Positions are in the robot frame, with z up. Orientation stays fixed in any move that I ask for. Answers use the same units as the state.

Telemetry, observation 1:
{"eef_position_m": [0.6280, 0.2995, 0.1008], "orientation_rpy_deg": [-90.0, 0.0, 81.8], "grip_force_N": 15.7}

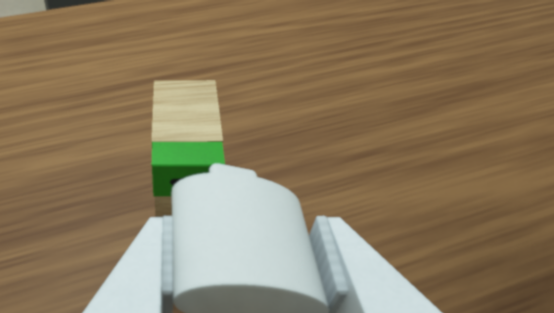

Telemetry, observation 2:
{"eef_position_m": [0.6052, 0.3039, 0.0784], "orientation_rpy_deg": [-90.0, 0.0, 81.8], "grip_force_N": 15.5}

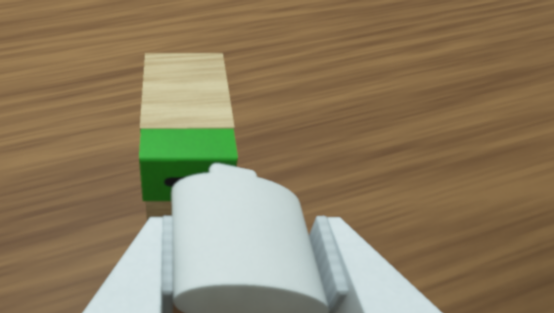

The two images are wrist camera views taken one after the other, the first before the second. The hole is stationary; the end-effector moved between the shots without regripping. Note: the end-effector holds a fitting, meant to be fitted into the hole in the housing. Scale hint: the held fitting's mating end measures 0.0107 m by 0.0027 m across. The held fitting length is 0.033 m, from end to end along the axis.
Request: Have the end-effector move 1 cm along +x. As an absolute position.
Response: [0.6152, 0.3039, 0.0784]

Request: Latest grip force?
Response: 15.5 N

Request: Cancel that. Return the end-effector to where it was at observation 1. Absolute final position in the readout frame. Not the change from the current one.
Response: [0.6280, 0.2995, 0.1008]
